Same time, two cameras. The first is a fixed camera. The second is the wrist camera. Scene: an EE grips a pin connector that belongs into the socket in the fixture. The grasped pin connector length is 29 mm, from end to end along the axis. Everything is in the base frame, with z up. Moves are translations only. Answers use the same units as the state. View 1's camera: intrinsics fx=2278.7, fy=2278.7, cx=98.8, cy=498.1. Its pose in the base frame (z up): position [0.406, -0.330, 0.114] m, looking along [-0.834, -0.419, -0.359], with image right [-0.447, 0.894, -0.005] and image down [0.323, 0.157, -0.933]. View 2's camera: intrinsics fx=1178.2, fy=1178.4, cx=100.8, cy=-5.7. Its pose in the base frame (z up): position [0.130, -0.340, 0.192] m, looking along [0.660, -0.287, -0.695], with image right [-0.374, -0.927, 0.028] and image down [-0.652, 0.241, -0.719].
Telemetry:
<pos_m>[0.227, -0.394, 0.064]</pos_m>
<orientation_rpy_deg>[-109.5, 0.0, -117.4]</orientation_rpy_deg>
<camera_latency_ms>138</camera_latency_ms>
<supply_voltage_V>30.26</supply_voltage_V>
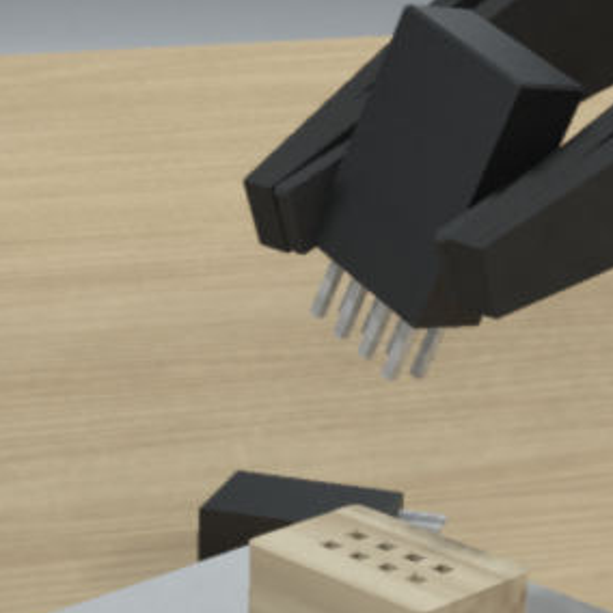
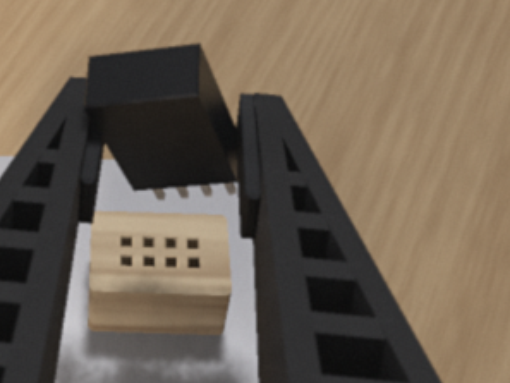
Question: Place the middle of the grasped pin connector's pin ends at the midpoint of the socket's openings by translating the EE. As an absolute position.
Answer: [0.229, -0.390, 0.045]

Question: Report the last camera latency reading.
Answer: 138 ms

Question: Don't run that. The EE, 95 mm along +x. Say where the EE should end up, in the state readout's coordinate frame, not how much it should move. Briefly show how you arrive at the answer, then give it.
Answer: Now at [0.227, -0.394, 0.064]
Move by [0.095, 0.000, 0.000]
x: 0.227 + 0.095 = 0.322
y: -0.394 + 0.000 = -0.394
z: 0.064 + 0.000 = 0.064
Answer: [0.322, -0.394, 0.064]
